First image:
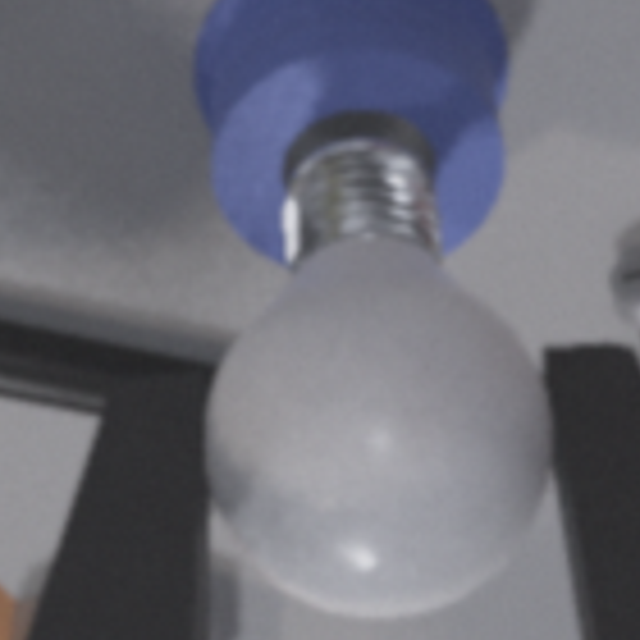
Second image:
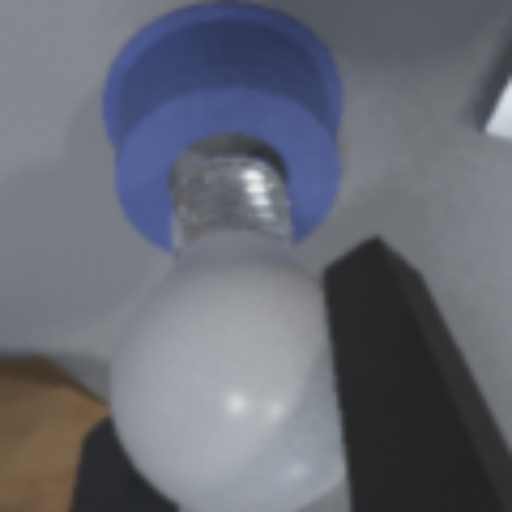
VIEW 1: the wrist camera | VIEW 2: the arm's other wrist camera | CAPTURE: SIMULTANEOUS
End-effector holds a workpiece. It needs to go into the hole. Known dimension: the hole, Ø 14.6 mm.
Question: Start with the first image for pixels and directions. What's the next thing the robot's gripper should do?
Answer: It's lined up and straight, so slide it straight in.
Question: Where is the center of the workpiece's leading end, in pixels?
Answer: (361, 195)
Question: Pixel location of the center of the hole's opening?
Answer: (359, 171)
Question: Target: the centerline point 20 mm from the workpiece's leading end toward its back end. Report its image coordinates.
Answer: (372, 346)
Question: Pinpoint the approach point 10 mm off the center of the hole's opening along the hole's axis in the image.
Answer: (364, 242)
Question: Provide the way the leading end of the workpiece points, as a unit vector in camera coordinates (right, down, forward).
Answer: [-0.09, -0.67, 0.74]
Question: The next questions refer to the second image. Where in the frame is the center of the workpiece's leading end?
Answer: (229, 197)
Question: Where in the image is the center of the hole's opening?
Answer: (228, 180)
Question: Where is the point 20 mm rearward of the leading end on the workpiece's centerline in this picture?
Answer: (237, 314)
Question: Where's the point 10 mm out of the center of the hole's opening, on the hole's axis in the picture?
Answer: (232, 234)
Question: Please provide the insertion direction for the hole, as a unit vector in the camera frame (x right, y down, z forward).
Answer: [-0.09, -0.67, 0.74]
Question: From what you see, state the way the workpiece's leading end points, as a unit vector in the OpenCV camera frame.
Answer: [-0.09, -0.67, 0.74]
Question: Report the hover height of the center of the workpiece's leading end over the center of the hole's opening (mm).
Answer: 3
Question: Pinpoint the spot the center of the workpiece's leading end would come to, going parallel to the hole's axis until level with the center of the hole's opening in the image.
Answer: (228, 180)
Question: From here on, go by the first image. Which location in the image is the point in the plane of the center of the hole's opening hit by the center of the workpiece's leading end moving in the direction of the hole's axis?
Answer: (359, 172)
